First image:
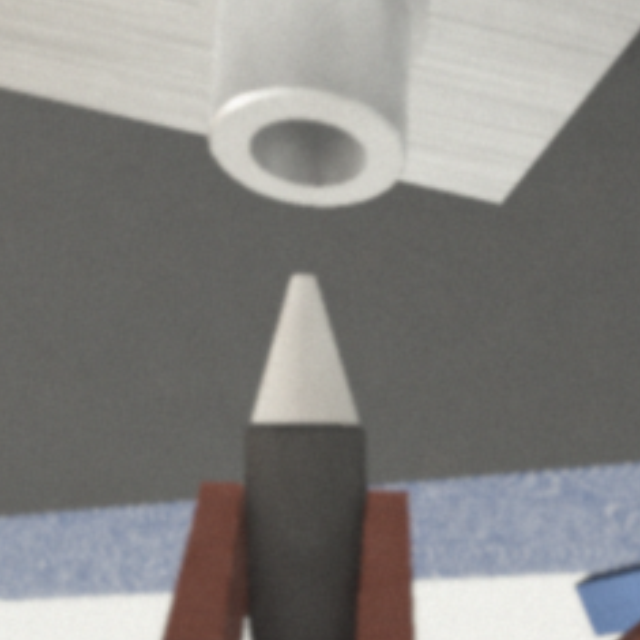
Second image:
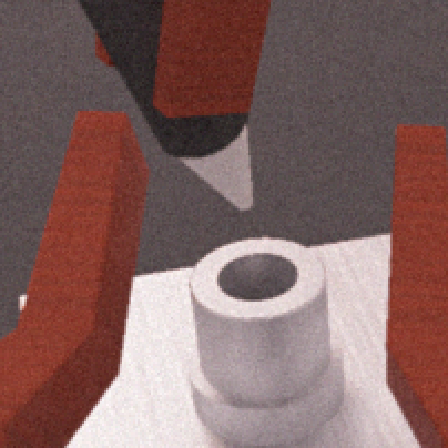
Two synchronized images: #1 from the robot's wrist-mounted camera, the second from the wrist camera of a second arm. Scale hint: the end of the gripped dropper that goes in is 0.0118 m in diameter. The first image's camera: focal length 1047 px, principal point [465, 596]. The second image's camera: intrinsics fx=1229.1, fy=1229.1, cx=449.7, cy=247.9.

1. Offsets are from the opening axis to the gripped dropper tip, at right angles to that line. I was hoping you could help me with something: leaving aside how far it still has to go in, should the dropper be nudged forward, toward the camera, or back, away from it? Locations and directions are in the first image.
forward

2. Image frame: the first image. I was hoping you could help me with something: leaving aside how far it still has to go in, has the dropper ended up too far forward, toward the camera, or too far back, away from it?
back

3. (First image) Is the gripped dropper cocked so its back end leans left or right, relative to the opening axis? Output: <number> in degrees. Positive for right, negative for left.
4

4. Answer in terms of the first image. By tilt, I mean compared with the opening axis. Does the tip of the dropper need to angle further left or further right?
Further right

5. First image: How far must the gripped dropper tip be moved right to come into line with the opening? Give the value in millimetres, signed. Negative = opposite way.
-0.1

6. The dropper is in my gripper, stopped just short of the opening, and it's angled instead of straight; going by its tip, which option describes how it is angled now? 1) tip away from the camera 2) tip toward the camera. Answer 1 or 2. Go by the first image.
2

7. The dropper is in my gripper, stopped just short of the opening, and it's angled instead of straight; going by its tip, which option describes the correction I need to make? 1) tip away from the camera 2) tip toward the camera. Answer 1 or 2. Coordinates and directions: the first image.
1

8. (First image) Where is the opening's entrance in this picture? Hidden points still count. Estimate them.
[308, 154]

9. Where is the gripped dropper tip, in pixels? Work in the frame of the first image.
[303, 276]

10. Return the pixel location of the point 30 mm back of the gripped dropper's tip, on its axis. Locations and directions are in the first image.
[307, 549]

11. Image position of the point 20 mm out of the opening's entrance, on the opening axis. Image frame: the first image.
[300, 324]

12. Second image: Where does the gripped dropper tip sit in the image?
[245, 204]

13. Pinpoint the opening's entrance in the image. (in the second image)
[257, 276]

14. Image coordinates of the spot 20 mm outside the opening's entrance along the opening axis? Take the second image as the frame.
[246, 169]

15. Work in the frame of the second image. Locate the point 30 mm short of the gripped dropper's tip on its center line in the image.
[166, 53]

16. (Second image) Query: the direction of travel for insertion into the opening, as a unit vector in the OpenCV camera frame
[-0.01, 0.81, 0.58]

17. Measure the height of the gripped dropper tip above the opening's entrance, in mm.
14.1 mm

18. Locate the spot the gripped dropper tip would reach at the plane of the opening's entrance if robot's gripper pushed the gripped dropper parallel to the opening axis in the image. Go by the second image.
[253, 278]

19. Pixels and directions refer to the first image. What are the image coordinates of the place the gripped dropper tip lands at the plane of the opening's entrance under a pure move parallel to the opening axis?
[309, 159]
